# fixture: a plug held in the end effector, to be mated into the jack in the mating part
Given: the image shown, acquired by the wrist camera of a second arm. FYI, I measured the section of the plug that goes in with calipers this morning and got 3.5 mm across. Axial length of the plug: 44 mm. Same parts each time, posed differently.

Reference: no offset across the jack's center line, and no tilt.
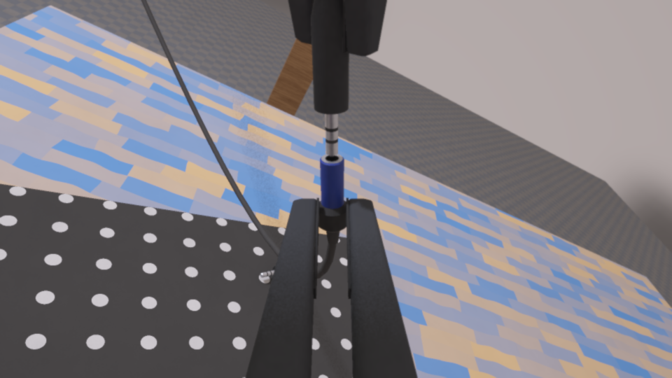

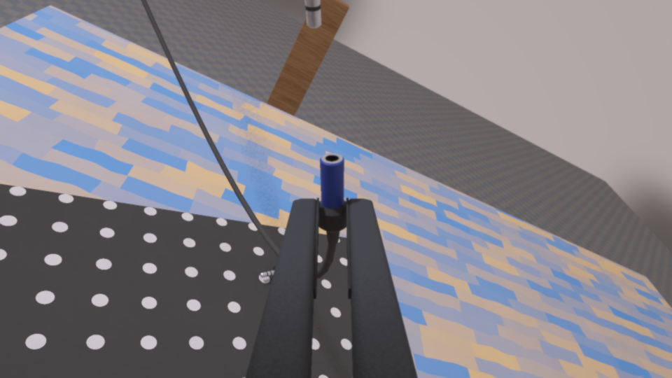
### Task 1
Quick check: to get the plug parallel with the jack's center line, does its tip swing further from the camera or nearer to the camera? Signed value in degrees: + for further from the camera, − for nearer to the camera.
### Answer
-11.1

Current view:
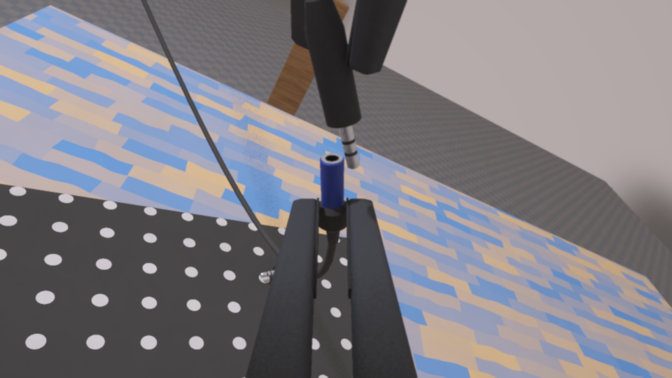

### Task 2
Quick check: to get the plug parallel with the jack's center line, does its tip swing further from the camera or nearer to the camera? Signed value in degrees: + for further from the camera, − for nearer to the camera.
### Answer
0.1
